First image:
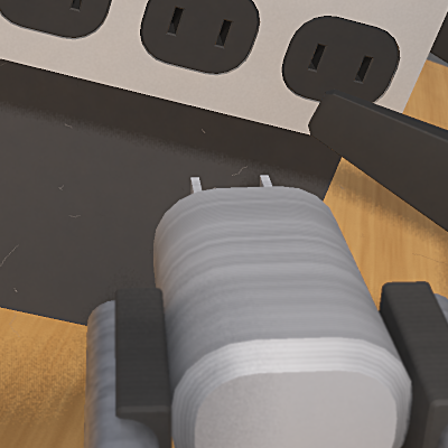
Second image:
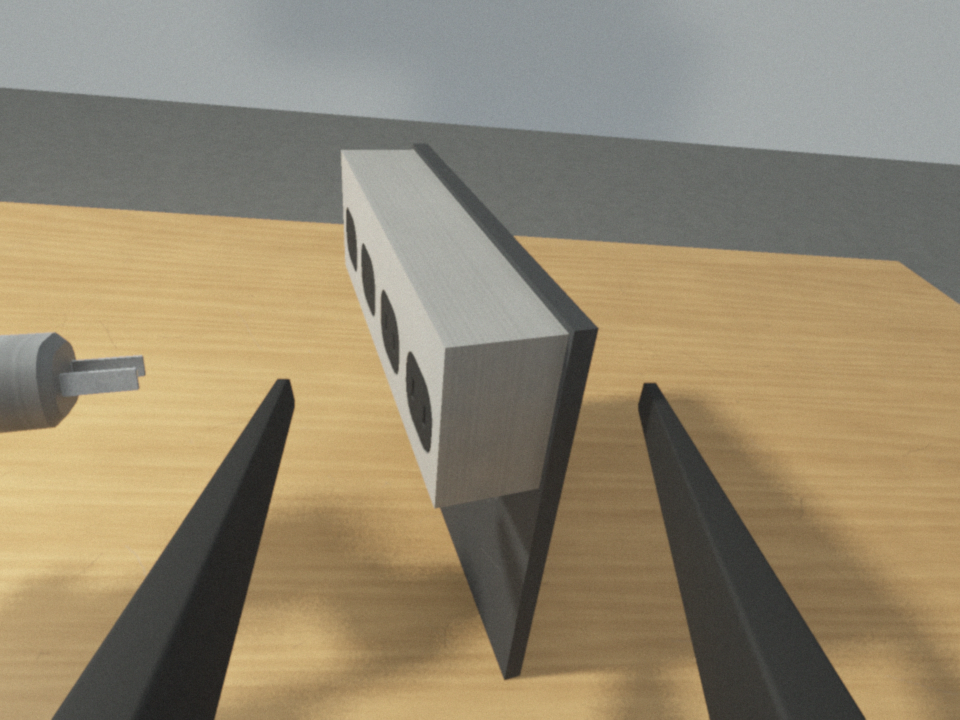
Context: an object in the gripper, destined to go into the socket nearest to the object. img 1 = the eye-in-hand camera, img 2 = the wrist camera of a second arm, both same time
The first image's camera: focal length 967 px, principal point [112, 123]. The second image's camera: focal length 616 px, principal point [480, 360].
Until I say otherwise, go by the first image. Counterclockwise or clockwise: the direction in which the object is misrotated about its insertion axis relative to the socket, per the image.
counterclockwise

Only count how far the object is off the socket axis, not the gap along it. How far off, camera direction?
4.5 mm too far from the camera.

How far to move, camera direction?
4.5 mm toward the camera.

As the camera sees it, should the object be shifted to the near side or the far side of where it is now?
the near side

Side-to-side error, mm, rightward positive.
-2.5 mm

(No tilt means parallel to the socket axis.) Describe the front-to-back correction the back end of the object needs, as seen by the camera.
Leaning away from the camera
